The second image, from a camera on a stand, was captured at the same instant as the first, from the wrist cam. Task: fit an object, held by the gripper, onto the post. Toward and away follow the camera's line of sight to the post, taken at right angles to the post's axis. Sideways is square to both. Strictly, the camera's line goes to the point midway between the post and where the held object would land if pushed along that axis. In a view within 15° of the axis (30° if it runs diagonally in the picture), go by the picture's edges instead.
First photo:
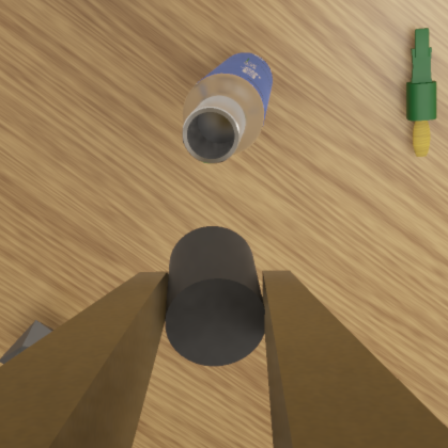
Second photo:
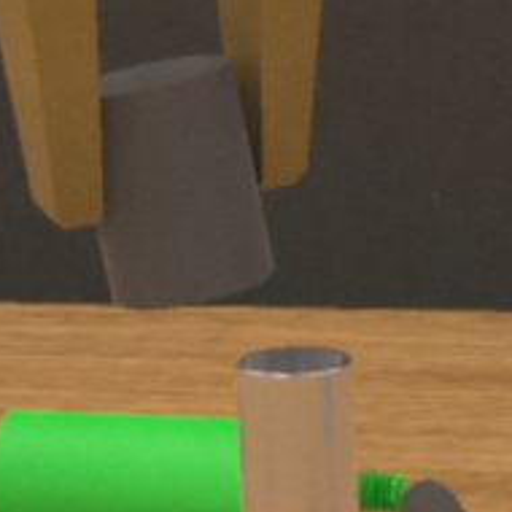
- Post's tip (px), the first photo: [210, 135]
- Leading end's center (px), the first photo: [211, 264]
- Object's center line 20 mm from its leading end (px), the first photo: [215, 313]
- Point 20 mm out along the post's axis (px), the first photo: [196, 158]
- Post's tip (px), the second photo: [294, 359]
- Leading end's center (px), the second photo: [194, 286]
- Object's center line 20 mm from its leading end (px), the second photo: [155, 108]
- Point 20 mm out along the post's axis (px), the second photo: [286, 164]
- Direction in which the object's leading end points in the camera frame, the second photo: [0.20, 0.95, 0.25]
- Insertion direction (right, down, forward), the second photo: [0.04, 0.97, 0.24]
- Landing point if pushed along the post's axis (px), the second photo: [195, 307]
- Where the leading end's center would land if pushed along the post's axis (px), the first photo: [213, 259]
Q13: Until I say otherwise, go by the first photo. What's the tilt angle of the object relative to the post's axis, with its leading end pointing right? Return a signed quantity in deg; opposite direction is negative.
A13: -9
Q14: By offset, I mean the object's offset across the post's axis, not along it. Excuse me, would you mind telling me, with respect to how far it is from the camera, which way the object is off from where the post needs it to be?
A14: Too far from the camera
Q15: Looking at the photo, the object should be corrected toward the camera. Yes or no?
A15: Yes
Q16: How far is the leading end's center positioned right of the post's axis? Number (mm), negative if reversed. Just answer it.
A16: 10.1
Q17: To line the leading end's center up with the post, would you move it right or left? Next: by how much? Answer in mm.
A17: Left, 10.1 mm
